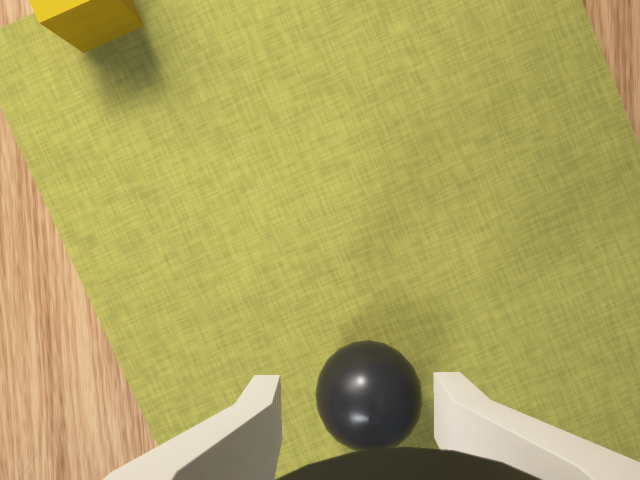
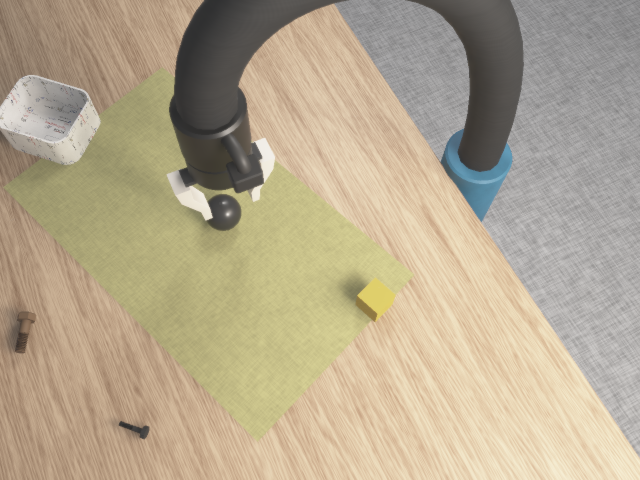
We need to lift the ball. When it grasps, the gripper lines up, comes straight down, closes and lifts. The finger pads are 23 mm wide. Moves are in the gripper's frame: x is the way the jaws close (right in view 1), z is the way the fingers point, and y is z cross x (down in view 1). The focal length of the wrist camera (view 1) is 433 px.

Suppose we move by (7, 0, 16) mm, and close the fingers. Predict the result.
The fingers miss it, and close on air.

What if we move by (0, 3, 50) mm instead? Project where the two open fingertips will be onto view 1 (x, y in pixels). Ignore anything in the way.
(293, 365) and (406, 363)

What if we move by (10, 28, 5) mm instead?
(312, 478) and (458, 476)

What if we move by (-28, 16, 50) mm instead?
(231, 395) and (344, 394)

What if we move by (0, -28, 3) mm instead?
(280, 324) and (430, 321)
